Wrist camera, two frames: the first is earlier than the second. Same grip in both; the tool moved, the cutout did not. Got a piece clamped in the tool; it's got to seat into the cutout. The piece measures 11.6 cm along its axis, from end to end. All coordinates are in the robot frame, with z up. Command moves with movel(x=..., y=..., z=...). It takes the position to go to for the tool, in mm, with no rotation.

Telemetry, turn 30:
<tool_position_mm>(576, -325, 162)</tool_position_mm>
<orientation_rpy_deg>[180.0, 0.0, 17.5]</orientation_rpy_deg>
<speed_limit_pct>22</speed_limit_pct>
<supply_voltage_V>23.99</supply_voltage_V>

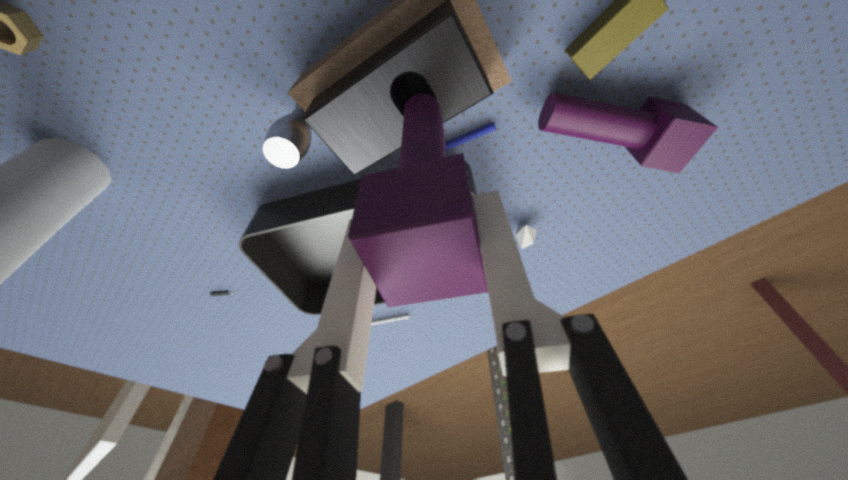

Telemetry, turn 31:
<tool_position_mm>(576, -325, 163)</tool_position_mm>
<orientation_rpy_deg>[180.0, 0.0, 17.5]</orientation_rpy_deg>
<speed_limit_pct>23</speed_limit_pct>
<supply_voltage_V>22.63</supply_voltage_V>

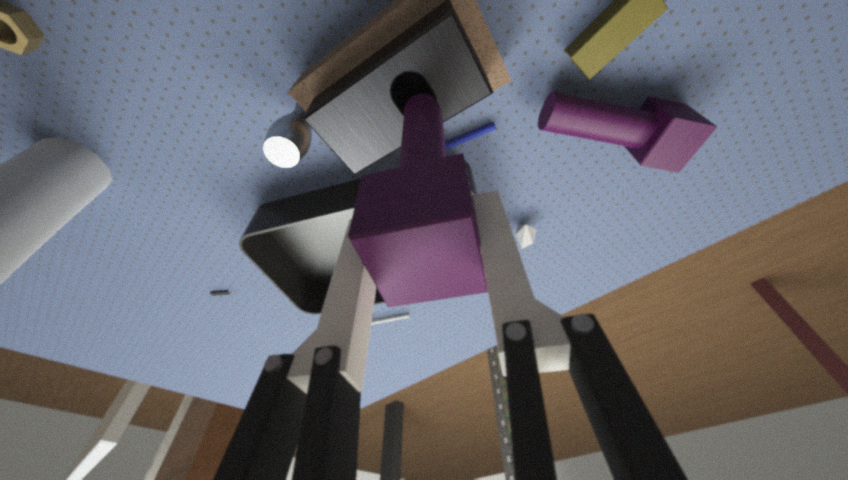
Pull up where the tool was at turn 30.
(576, -325, 162)
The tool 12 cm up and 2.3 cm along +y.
movel(x=576, y=-302, z=283)
